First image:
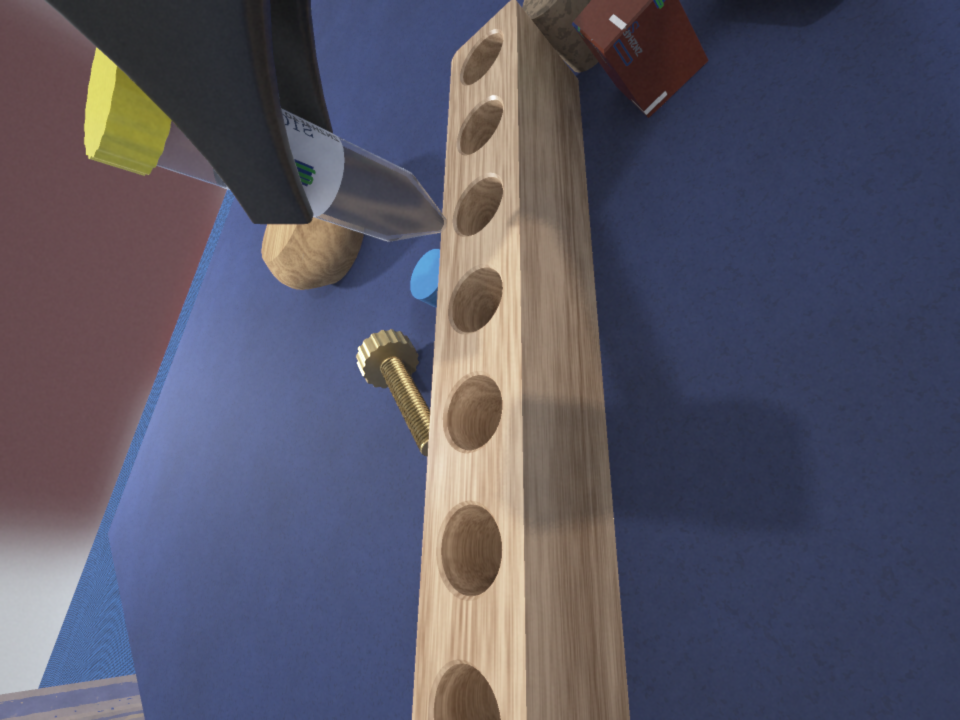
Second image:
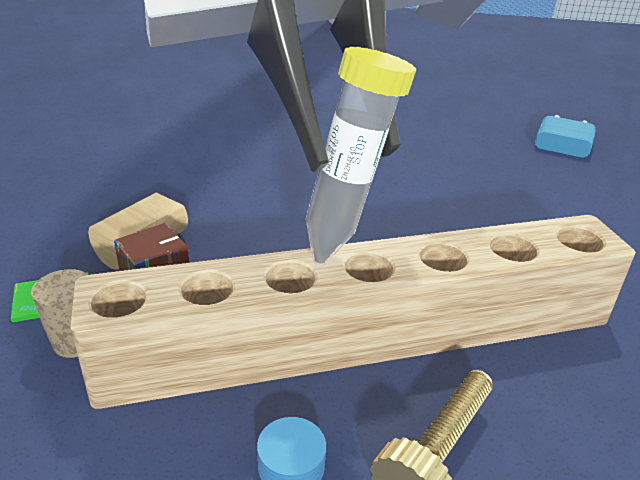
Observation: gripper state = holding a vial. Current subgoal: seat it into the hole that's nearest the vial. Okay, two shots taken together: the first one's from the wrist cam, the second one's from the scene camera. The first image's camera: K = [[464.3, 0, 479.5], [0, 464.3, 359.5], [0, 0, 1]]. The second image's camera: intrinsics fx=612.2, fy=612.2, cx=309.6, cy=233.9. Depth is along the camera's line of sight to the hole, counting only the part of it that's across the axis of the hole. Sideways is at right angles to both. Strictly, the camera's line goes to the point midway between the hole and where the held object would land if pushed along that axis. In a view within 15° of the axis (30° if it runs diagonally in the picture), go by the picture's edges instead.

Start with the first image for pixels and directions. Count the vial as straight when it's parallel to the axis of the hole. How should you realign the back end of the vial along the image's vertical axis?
Tilt it up
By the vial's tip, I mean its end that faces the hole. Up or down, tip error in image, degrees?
Up 7.6°
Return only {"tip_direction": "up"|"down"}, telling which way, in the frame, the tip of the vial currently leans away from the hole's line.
{"tip_direction": "up"}
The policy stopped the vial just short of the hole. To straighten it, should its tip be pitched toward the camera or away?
Its tip should be pitched toward the camera.
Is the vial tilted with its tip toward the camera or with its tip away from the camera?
It's tilted 10.7° with its tip away from the camera.
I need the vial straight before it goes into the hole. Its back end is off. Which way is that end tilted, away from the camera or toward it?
Toward the camera.
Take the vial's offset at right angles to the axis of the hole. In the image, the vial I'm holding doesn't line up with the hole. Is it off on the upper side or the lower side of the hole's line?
lower
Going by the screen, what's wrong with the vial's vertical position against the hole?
It's low
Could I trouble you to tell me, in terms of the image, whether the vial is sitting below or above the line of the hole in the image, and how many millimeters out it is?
Below, 10.2 mm
